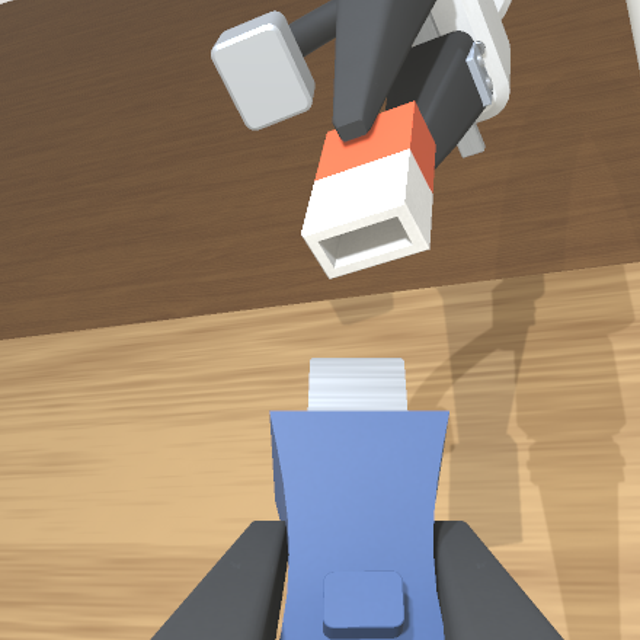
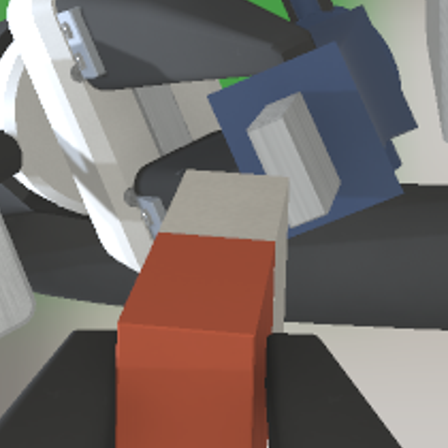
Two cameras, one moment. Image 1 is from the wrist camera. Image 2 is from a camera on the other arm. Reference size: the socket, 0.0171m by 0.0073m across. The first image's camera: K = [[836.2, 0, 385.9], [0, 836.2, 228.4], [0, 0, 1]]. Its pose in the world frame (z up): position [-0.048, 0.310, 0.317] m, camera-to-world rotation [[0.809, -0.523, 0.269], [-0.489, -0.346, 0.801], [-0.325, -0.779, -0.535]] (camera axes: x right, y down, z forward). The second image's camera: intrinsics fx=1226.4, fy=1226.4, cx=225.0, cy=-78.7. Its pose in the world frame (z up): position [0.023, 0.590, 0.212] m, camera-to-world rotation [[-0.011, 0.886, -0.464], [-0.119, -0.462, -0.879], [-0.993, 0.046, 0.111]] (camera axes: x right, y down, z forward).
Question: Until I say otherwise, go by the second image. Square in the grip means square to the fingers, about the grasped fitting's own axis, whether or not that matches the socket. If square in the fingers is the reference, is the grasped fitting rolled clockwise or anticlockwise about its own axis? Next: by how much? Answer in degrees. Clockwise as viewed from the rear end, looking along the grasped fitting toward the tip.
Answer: clockwise, 1°

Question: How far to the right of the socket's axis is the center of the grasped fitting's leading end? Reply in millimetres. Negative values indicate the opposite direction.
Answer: 4

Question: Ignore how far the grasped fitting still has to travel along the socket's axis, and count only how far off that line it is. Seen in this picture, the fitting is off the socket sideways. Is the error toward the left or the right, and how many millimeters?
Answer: Toward the right, 4 mm

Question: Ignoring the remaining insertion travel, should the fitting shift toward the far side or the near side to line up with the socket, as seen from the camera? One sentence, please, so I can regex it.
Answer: It should shift toward the far side.

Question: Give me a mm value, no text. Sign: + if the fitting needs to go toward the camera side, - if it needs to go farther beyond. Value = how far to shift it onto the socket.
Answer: -1

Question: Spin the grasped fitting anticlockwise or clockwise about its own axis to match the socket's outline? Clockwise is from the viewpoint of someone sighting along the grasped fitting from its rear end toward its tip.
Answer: anticlockwise

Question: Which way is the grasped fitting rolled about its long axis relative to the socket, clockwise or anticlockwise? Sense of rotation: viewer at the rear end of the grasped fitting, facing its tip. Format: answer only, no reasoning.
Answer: clockwise

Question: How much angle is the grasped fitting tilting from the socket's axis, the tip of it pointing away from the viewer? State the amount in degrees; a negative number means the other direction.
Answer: -4

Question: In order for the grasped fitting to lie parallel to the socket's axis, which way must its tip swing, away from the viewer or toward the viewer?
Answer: away

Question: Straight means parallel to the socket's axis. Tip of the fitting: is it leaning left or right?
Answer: Left.

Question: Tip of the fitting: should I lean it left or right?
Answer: Right.

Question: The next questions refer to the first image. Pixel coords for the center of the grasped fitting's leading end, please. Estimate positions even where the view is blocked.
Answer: (356, 368)

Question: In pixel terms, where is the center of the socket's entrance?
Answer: (365, 243)

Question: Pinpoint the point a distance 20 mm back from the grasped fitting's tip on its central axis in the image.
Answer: (358, 470)

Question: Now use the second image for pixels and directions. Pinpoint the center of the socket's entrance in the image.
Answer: (235, 259)

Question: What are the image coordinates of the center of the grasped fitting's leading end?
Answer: (286, 173)

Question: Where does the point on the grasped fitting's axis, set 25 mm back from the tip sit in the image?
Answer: (309, 133)

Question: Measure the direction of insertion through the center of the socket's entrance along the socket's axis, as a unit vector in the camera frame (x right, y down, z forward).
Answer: [-0.13, 0.15, -0.98]

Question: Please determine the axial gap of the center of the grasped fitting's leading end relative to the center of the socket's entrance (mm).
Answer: 30 mm

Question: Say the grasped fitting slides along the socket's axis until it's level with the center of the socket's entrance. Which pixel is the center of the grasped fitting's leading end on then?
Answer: (266, 260)

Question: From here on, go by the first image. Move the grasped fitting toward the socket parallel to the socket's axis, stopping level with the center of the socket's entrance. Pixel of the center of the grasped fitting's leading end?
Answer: (372, 257)

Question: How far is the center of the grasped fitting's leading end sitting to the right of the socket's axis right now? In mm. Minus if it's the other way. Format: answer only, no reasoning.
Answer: 2

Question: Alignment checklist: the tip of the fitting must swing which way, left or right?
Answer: right
